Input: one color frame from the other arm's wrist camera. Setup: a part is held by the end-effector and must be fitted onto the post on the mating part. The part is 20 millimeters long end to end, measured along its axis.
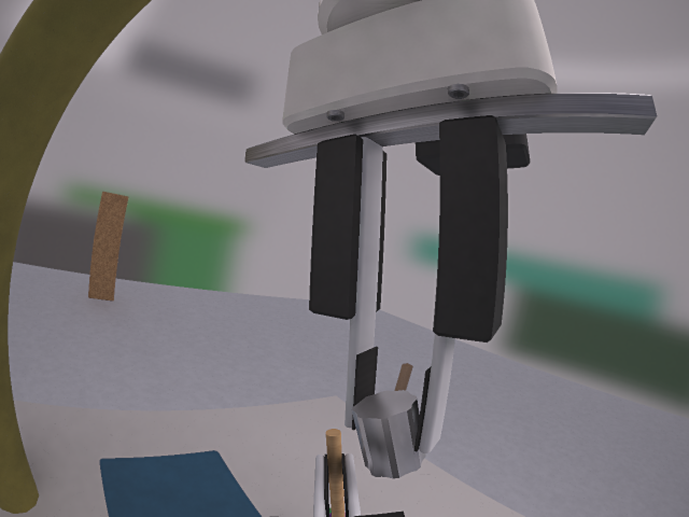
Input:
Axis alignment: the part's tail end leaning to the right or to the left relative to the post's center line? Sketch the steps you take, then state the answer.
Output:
Leading end at [395, 461]
20 mm back along its center line: [384, 403]
If it were straight, that would be at [397, 402]
The difference has a component of 12.8 px to the left
At about 3.7 px/mm, that's 12.8 / 3.7 = 3.5 mm
Its tail end leans asin(3.5 / 20) = 10° that way, so its leading end points to the right
=> left
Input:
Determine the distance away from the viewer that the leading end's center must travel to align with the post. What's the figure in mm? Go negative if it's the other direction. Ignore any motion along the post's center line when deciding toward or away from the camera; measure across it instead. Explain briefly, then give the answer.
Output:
Leading end at [395, 461], post at [333, 432]
Gap along the axis ≈ 1.7 mm
Pushed straight on, it lands at [395, 465]
Its miss has a component of 34.5 px toward the viewer
Scale that way ≈ 1.67 px/mm
Offset = 34.5 / 1.67 = 20.7 mm
=> 20.7
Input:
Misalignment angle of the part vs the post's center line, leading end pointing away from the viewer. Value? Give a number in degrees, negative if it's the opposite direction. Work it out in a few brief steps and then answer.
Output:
Leading end at [395, 461]
20 mm back along its center line: [384, 403]
If it were straight, that would be at [397, 402]
The difference has a component of 1.0 px away from the viewer
At about 1.63 px/mm, that's 1.0 / 1.63 = 0.6 mm
Its tail end leans asin(0.6 / 20) = 2° that way, so its leading end points toward the viewer
=> -2
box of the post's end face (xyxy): [325, 428, 340, 436]
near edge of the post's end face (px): [332, 436]
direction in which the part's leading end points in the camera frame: [0.20, 0.98, -0.03]
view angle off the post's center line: 59 degrees
